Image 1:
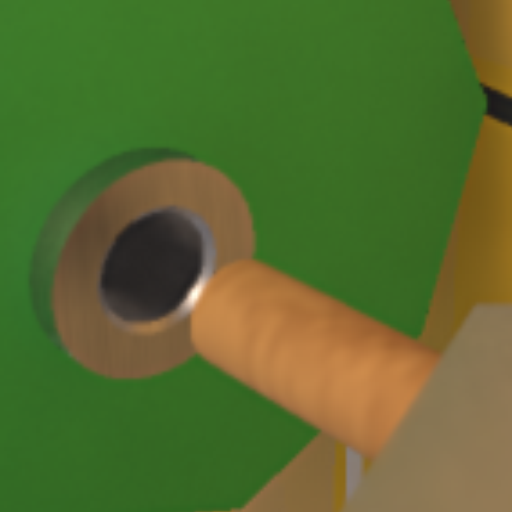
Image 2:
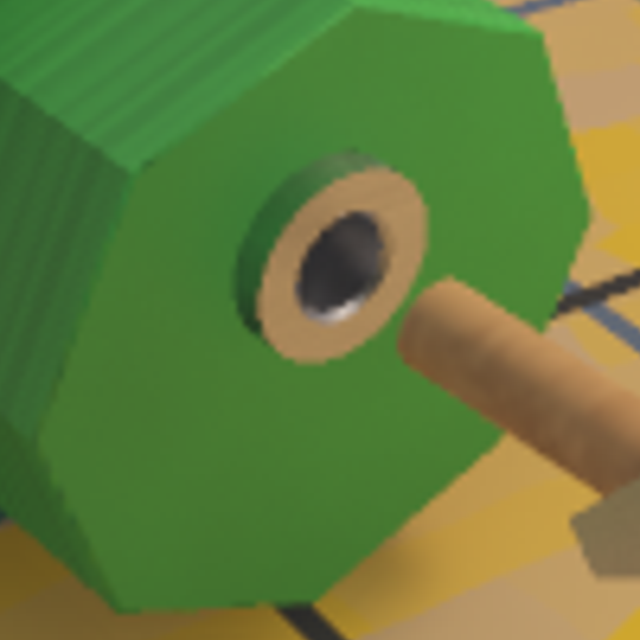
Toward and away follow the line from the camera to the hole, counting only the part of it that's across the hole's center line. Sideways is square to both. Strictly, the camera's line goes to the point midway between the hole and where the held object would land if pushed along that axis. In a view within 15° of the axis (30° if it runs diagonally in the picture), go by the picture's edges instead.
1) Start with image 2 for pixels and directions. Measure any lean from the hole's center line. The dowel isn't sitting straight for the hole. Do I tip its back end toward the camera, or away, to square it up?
Toward
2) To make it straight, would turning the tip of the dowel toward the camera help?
No
